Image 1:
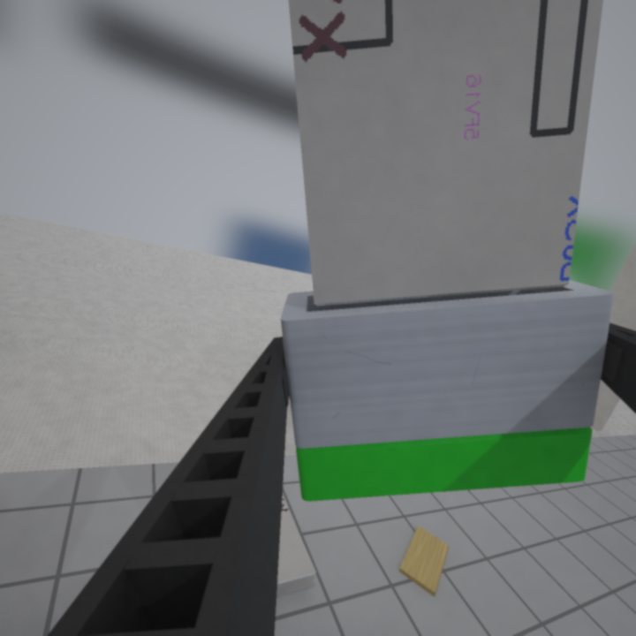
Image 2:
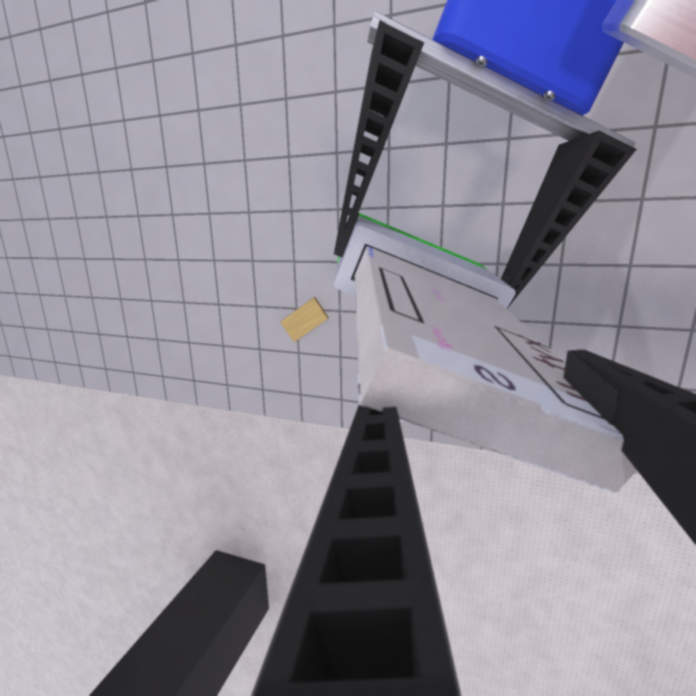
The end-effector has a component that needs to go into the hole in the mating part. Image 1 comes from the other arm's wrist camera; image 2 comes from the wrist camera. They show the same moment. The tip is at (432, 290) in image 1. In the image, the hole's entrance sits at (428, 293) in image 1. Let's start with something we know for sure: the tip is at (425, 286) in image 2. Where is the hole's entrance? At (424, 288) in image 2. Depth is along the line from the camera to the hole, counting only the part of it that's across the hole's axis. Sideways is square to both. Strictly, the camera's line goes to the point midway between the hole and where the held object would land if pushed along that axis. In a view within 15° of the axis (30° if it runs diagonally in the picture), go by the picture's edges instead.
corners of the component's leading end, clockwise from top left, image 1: (315, 294), (535, 277), (564, 286), (315, 306)
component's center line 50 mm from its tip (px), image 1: (434, 92)
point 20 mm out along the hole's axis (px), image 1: (429, 222)
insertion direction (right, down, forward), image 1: [0.08, 0.95, 0.29]
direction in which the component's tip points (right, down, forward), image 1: [0.08, 0.95, 0.29]
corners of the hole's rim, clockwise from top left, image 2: (364, 243), (498, 297), (479, 330), (349, 279)
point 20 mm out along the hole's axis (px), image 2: (432, 301)
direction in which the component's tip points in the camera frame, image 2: [0.01, -0.41, 0.91]
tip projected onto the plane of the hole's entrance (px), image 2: (425, 286)
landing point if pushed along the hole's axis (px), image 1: (432, 294)

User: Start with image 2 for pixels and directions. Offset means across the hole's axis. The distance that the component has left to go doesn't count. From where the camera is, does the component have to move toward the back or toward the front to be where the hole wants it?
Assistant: back

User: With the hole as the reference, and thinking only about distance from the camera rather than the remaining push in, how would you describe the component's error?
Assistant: Closer to the camera than the target

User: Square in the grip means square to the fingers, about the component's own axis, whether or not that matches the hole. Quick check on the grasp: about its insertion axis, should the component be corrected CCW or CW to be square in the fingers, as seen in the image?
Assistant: CCW

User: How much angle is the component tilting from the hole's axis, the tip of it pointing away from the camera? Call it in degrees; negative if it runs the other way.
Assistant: 0

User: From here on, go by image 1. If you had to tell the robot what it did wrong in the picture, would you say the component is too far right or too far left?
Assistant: I'd say it's too far right.

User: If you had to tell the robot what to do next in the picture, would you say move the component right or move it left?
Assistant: I'd say move it left.
